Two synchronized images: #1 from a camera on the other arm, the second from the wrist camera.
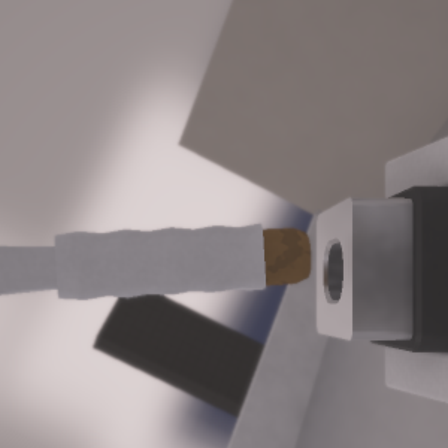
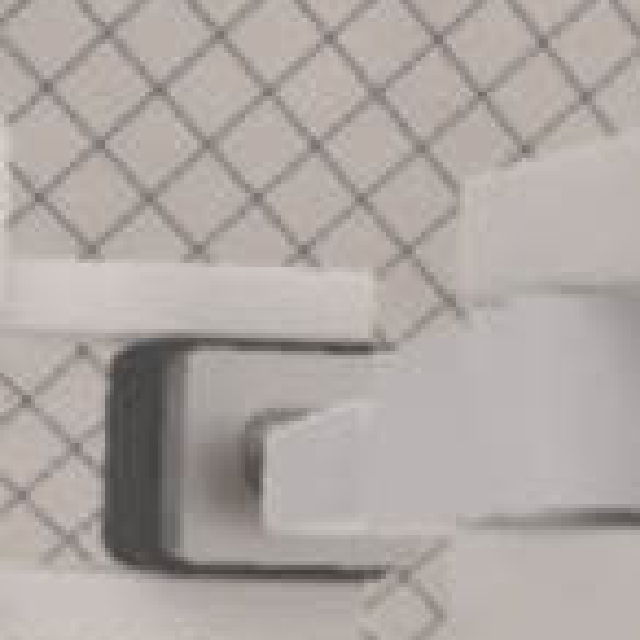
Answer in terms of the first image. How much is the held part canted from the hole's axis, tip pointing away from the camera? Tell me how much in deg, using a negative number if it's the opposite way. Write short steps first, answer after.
If it were straight, the held part would be seen about 79° from end-on
It's seen about 75° from end-on
Its tail end leans 79 - 75 = 4° toward the camera, so its tip points away from the camera
So: 4
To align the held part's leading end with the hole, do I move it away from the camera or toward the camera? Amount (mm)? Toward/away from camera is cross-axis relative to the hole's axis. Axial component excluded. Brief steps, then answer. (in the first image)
The first image: tip at (302, 256), hole at (332, 271)
The second image: tip at (320, 485), hole at (304, 459)
Let g be the gap along the axis, d the offset away from the first image's camera, and s the offset downward in the first image
s ≈ -2.0 mm
In the first image it looks 4.0 mm out along the axis: 0.97 g + 0.23 d = 4.0
In the second image it looks 1.3 mm out along the axis: 0.3 g + 0.95 d + 0.08 s = 1.3
Solving: g = 4.1 mm, d = 0.3 mm
So: toward, 0.3 mm
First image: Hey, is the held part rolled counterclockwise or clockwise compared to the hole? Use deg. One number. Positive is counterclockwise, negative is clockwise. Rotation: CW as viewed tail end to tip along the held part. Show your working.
Across its tip, its midline runs from (301, 233) to (304, 278)
Matched to the hole, that would run from (301, 233) to (304, 278)
So it's rolled about 0°
So: 0
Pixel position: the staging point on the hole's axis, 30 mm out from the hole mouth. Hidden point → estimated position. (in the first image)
(102, 270)
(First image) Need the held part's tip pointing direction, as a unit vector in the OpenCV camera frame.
[0.98, -0.06, 0.18]
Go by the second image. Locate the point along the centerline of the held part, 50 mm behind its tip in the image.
(546, 439)
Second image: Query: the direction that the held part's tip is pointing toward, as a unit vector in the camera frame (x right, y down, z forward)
[-0.13, 0.05, 0.99]
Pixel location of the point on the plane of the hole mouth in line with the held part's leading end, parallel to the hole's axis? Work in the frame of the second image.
(304, 484)
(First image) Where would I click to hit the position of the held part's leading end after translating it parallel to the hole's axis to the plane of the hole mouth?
(332, 256)
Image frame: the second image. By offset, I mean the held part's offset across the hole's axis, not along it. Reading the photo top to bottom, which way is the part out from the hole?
Toward the bottom
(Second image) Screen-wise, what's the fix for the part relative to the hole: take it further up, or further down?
Take it further up on the screen.
